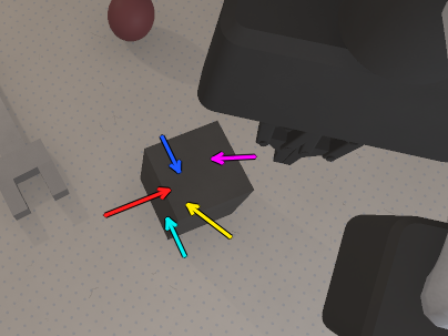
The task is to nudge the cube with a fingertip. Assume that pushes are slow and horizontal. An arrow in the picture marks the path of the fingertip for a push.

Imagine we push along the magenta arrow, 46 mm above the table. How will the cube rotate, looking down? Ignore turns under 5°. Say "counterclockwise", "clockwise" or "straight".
counterclockwise

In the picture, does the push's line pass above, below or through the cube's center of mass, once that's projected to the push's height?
Above it

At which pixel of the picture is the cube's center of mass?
(191, 183)

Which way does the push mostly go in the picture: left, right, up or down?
left

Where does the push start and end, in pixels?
From (254, 156) to (213, 158)
